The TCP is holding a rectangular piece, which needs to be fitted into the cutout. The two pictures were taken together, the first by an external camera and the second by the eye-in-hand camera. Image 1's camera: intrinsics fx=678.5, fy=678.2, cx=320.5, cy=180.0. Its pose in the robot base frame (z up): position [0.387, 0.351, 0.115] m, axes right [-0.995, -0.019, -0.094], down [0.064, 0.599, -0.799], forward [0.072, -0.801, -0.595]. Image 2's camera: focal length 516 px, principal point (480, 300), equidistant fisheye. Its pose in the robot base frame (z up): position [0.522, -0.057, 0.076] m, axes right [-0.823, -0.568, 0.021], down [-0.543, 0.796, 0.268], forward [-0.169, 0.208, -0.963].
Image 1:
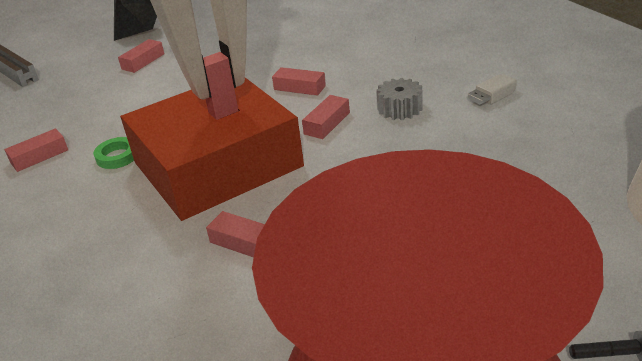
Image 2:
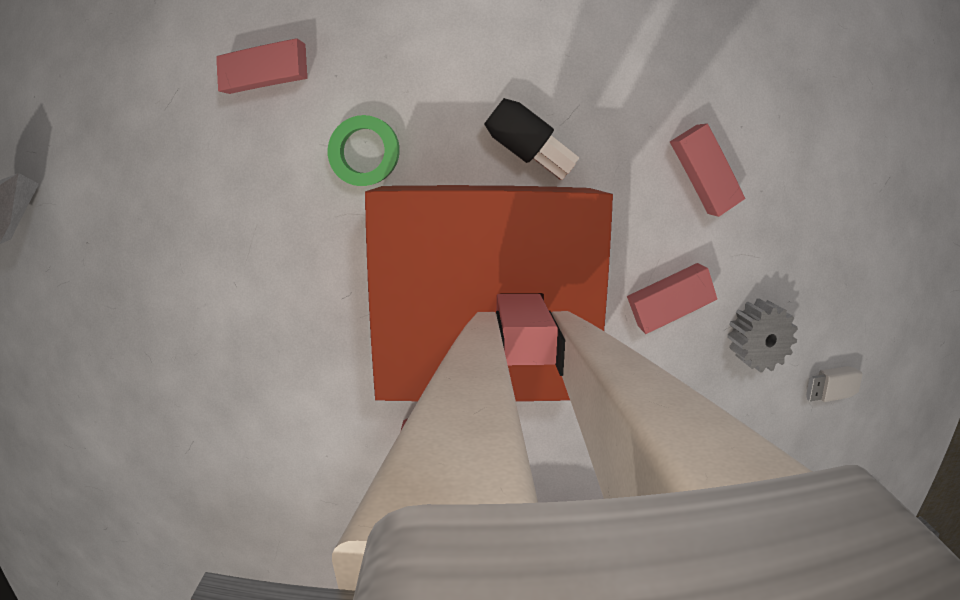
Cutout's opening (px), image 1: (224, 111)
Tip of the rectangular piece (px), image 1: (223, 111)
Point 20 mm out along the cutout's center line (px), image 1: (219, 83)
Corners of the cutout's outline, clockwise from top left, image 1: (209, 112), (231, 103), (240, 110), (217, 119)
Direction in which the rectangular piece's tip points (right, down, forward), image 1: [0.09, 0.80, 0.59]
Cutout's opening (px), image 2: (521, 309)
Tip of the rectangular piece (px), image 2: (518, 310)
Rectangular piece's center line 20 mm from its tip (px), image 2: (523, 327)
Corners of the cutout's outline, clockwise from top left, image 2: (499, 293), (544, 293), (542, 325), (498, 325)
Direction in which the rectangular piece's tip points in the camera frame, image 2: [-0.02, -0.27, 0.96]
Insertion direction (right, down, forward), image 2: [-0.02, -0.27, 0.96]
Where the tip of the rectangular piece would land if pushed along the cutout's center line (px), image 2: (518, 309)
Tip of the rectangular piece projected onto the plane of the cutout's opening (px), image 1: (223, 112)
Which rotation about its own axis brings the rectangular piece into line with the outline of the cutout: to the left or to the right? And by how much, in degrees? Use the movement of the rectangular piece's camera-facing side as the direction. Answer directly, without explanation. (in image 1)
0 deg
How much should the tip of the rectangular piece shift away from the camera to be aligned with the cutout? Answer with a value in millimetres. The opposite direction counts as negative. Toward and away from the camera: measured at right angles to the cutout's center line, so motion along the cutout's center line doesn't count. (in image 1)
0.6
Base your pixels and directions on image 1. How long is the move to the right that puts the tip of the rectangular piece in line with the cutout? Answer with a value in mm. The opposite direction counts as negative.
0.9
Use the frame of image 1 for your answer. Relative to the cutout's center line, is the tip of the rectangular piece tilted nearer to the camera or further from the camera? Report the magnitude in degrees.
0 deg
